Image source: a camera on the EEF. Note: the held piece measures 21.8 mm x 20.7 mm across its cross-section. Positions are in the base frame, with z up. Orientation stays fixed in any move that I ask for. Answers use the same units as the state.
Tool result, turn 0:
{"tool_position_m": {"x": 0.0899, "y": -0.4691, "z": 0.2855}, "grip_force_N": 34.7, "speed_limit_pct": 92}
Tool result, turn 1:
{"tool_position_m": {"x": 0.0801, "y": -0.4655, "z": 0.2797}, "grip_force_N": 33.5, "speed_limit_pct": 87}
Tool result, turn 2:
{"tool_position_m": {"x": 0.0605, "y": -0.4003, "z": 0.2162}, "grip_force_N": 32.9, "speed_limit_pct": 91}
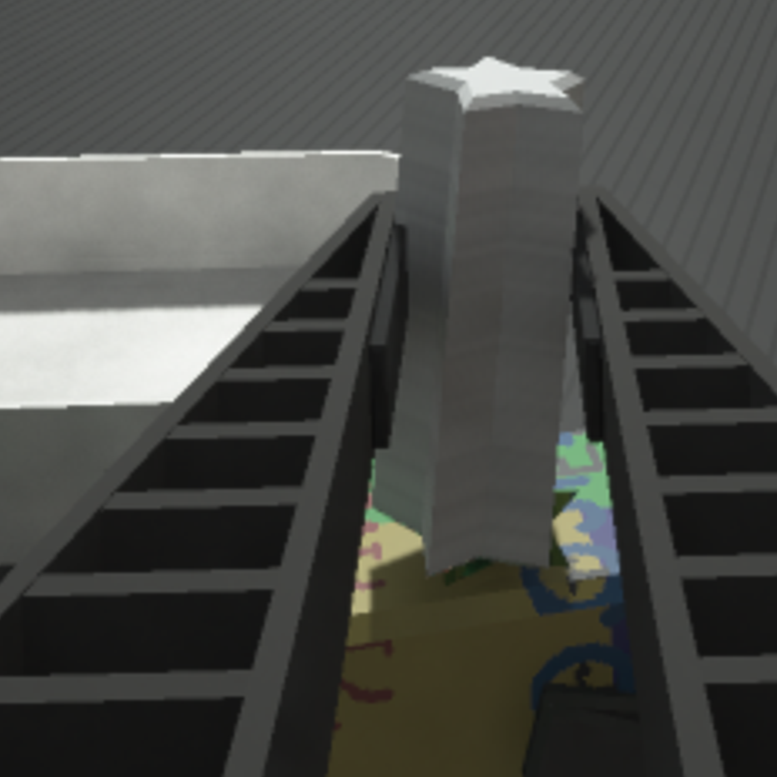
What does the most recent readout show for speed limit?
91%

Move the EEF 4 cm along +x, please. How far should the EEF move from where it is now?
{"x": 0.0400, "y": 0.0000, "z": 0.0000}

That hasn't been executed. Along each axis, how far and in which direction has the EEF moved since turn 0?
{"x": -0.0294, "y": 0.0688, "z": -0.0693}

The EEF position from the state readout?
{"x": 0.0605, "y": -0.4003, "z": 0.2162}
